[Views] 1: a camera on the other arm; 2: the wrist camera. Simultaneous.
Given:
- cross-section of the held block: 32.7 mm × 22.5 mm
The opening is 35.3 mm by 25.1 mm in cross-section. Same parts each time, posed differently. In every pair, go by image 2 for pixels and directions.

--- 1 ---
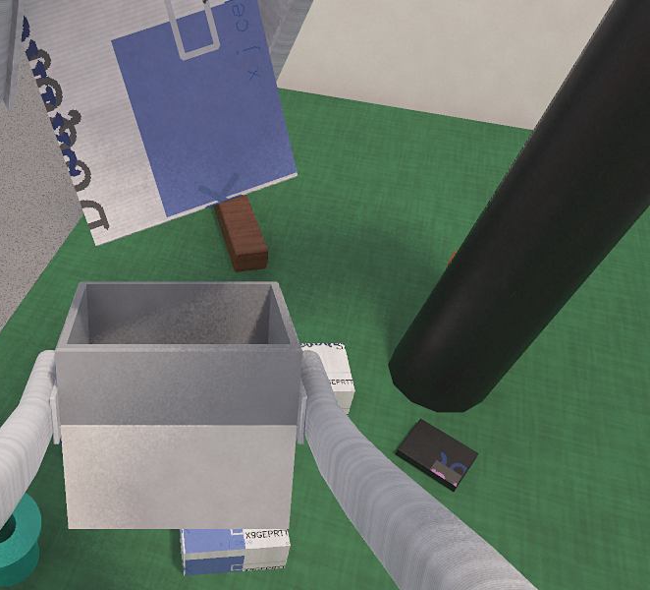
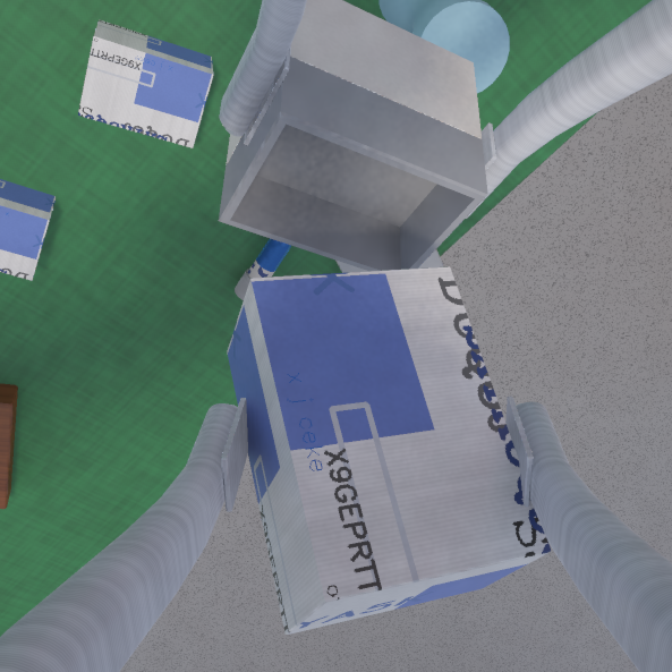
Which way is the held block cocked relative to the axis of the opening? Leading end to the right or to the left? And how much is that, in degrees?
Left, 15°

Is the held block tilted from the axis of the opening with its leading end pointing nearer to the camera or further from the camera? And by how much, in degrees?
Nearer, 7°

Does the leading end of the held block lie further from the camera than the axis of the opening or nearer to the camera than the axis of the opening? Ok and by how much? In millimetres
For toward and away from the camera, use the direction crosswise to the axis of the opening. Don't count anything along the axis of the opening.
Further, 2.4 mm

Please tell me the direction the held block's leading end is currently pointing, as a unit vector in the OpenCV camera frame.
[-0.25, -0.87, 0.42]

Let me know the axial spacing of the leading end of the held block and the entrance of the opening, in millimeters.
19.7 mm

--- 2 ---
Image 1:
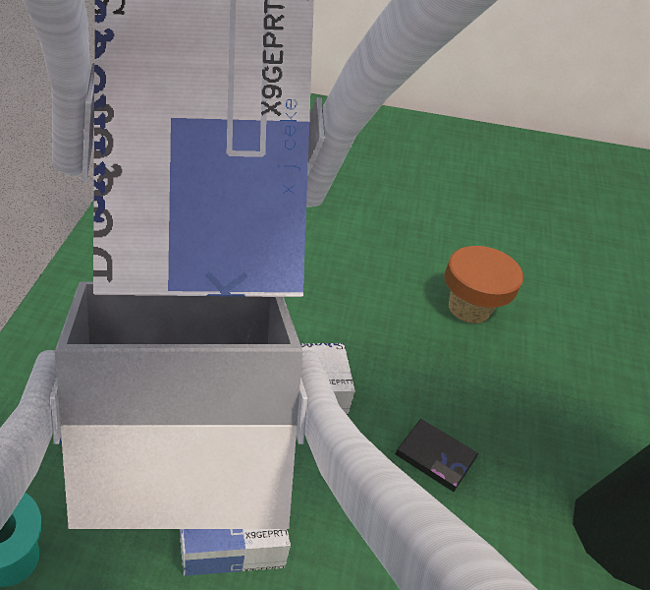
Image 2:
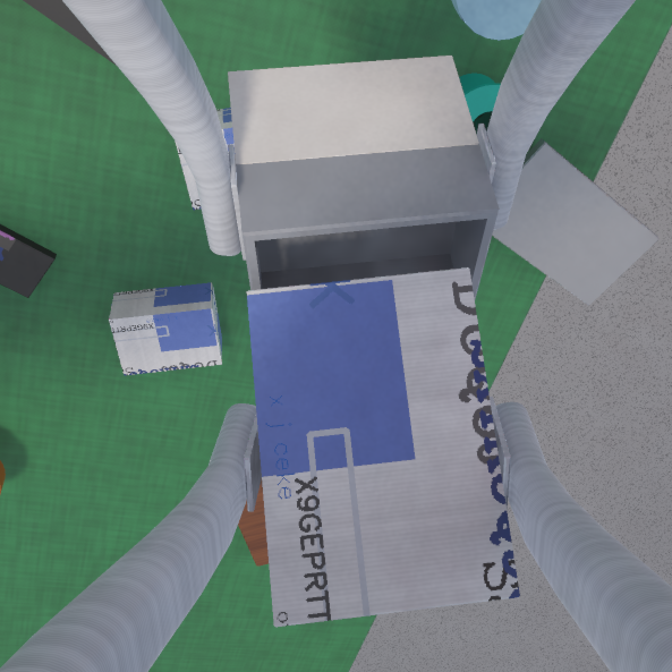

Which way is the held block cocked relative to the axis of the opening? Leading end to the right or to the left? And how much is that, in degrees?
Right, 3°

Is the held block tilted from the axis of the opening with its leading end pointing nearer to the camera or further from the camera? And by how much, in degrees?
Nearer, 17°

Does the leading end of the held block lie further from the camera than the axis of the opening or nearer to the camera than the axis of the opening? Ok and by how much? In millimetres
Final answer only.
Nearer, 0.5 mm

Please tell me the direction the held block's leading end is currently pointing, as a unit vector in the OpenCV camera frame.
[-0.11, -0.96, 0.24]

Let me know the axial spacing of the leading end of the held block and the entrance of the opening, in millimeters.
4.2 mm
